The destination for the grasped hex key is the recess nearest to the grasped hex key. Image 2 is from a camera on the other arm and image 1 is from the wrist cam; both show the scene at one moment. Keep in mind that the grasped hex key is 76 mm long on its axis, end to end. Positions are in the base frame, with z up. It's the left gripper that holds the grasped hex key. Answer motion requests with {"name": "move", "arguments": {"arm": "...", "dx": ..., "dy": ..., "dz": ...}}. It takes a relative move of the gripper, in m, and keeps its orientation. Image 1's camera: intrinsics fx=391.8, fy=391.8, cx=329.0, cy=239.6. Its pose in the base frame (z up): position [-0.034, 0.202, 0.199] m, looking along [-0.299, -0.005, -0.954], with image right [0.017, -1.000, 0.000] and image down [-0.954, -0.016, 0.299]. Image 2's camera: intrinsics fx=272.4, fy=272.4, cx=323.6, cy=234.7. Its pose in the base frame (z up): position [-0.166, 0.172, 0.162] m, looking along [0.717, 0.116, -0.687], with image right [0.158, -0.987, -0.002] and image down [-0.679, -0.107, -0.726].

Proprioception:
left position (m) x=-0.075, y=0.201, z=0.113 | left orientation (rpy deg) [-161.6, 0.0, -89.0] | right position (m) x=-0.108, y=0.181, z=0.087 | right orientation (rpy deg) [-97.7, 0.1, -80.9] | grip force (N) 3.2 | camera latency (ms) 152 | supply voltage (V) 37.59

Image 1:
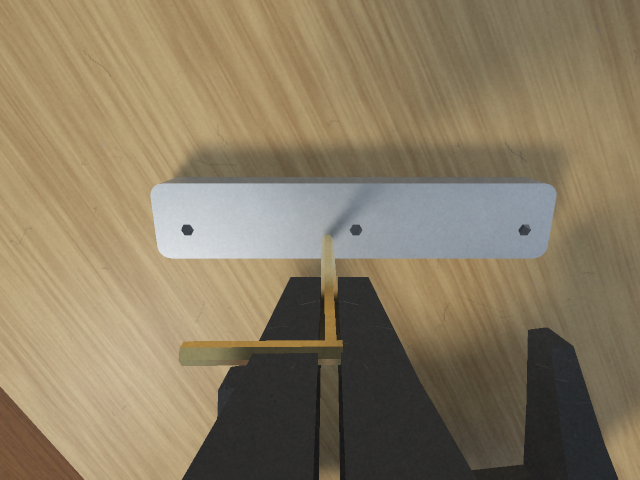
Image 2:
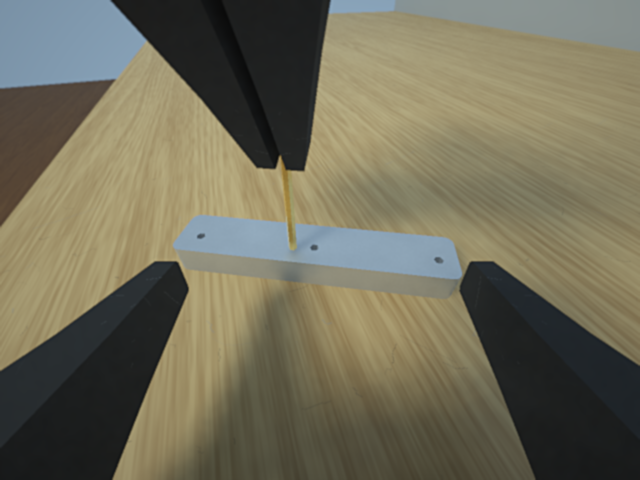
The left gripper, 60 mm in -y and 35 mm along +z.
{"name": "move", "arguments": {"arm": "left", "dx": 0.000, "dy": -0.060, "dz": 0.035}}
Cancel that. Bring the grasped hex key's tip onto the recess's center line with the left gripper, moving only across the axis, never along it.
{"name": "move", "arguments": {"arm": "left", "dx": 0.003, "dy": -0.010, "dz": 0.000}}
